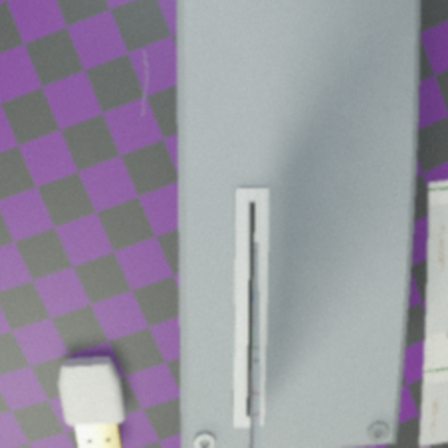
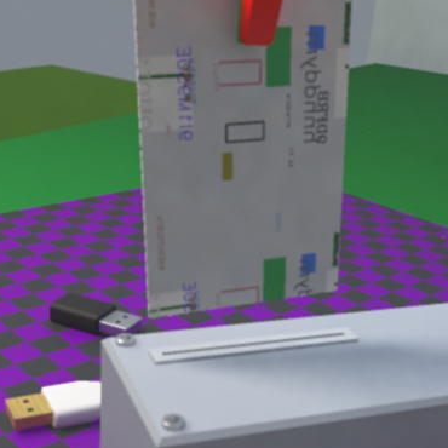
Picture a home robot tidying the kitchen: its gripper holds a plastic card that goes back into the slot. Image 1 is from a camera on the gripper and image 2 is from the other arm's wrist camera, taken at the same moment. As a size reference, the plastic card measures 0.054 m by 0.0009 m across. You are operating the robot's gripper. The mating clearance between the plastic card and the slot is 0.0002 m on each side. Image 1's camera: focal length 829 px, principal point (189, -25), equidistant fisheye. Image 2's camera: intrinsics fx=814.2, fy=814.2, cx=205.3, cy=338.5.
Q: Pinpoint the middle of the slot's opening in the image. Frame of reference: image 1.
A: (250, 315)
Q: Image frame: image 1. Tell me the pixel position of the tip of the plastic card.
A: (253, 356)
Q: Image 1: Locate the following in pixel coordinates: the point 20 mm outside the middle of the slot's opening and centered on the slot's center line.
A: (259, 355)
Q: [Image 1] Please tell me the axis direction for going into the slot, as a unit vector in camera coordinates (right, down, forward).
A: [-0.02, -0.02, 1.00]
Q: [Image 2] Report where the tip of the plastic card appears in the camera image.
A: (246, 303)
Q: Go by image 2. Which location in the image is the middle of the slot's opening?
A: (257, 343)
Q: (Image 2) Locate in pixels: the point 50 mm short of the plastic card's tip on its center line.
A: (247, 110)
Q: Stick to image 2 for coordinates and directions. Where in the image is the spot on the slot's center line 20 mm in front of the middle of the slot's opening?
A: (264, 276)
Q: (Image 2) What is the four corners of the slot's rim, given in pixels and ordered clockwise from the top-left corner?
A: (164, 352), (340, 332), (342, 335), (166, 354)
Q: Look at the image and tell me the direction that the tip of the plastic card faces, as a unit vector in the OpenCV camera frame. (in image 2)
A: [0.02, 0.92, 0.40]
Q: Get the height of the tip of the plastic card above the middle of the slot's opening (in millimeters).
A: 12.2 mm
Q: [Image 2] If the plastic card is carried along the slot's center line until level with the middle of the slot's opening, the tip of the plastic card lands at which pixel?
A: (242, 344)
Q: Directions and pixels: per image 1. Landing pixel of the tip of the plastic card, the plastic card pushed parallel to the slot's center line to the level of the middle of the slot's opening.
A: (248, 332)
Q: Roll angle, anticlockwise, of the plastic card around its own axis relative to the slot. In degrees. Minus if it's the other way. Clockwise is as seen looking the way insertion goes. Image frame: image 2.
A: 0
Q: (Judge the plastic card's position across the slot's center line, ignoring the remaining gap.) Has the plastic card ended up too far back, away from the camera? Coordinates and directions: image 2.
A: No
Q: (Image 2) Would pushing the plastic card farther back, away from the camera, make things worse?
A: No
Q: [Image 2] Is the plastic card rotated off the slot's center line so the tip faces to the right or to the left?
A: right
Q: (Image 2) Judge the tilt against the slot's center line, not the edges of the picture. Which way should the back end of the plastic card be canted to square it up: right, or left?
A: It should be canted right.
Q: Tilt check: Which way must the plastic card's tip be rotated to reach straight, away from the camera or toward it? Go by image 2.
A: The tip must be rotated 3° away from the camera.
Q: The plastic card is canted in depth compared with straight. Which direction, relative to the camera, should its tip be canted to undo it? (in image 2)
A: Away from the camera
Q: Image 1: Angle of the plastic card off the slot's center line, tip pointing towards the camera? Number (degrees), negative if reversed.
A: 2
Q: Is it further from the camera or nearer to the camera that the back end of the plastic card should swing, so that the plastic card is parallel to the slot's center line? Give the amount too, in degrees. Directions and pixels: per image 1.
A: nearer, 2 degrees
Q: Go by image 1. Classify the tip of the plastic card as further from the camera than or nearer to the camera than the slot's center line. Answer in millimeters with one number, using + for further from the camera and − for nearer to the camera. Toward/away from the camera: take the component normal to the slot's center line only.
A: 4.1
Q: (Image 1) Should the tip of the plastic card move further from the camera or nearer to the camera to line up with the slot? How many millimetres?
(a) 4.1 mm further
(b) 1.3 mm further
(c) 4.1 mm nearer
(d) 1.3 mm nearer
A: c
